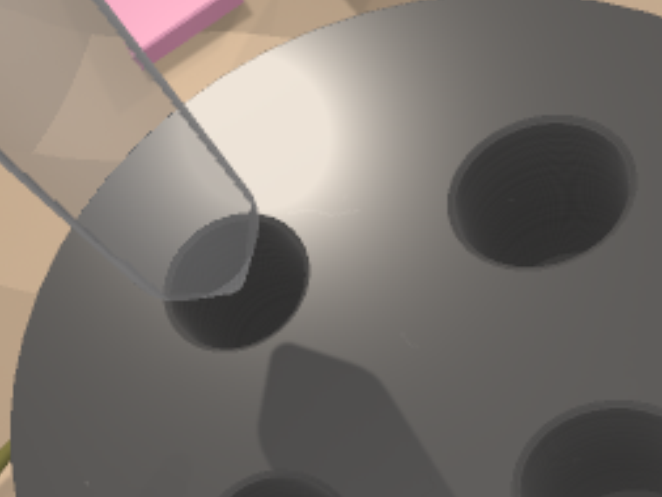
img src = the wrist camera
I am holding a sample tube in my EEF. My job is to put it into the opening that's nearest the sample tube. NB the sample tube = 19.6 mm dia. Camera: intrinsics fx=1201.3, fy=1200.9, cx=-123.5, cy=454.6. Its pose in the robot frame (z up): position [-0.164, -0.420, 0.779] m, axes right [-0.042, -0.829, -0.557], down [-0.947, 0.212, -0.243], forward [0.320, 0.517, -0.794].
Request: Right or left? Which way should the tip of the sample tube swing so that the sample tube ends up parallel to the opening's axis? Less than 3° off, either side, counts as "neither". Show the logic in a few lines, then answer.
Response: Tip at (229, 278)
50 mm back along its center line: (91, 130)
If it were straight, that would be at (91, 125)
The difference has a component of 0.2 px right
At about 8.3 px/mm, that's 0.2 / 8.3 = 0.0 mm
Its tail end leans asin(0.0 / 50) = 0° that way
Final answer: neither
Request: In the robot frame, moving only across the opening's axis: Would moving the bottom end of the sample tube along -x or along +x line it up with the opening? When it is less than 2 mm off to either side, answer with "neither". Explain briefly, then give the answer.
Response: Move right ≈ -3.3 mm, along [-0.05, -1.00, 0.00]
Move down in the image ≈ -5.8 mm, along [-1.00, 0.05, 0.00]
x: -3.3 × -0.05 + -5.8 × -1.0 = 6.0 mm
Final answer: +x
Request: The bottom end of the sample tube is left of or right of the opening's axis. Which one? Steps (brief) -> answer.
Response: Tip at (229, 278), opening at (234, 282)
Gap along the axis ≈ 14.1 mm
Pushed straight in, it lands at (257, 310)
Its miss has a component of 21.1 px right
Scale that way ≈ 6.33 px/mm
Offset = 21.1 / 6.33 = 3.3 mm
Final answer: right
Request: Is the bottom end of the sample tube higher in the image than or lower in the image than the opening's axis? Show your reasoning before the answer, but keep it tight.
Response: Tip at (229, 278), opening at (234, 282)
Gap along the axis ≈ 14.1 mm
Pushed straight in, it lands at (257, 310)
Its miss has a component of 33.3 px down in the image
Scale that way ≈ 5.71 px/mm
Offset = 33.3 / 5.71 = 5.8 mm
Final answer: lower
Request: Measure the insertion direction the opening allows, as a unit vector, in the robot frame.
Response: [0.00, 0.00, -1.00]
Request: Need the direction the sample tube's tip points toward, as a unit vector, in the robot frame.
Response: [0.01, 0.00, -1.00]
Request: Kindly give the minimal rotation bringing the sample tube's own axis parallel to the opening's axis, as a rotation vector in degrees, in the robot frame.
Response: [0, 1, 0]
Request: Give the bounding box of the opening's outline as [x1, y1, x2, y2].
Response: [168, 218, 303, 346]
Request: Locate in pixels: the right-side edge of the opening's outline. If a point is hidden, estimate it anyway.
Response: (303, 265)
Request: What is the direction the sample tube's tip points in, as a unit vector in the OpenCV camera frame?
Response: [0.56, 0.23, 0.80]
